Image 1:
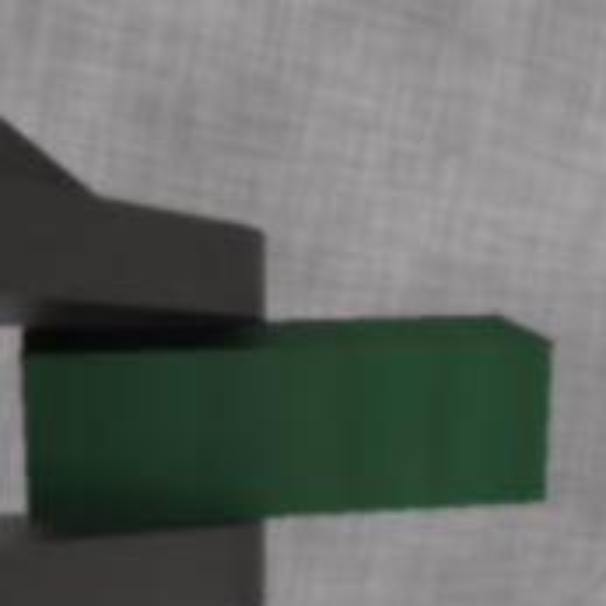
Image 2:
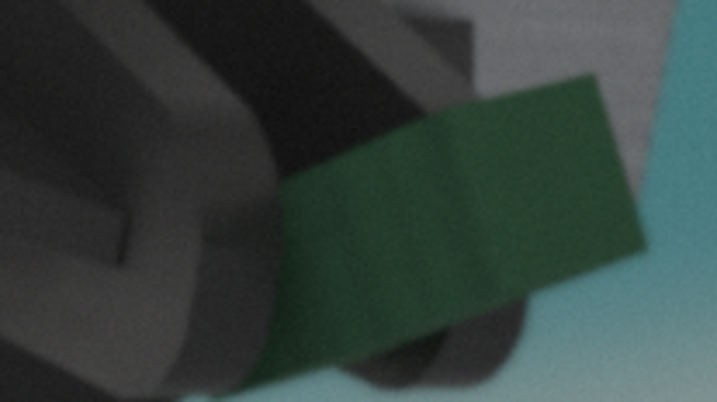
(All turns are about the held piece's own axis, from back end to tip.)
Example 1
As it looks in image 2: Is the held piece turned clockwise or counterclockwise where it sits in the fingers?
Counterclockwise

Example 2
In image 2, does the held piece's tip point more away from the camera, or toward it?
Toward

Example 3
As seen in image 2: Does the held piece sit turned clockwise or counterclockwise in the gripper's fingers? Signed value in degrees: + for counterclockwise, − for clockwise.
13.3

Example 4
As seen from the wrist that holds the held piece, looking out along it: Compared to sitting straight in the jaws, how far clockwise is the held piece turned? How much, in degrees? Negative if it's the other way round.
13.3

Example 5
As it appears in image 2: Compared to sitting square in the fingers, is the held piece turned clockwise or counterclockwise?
Counterclockwise
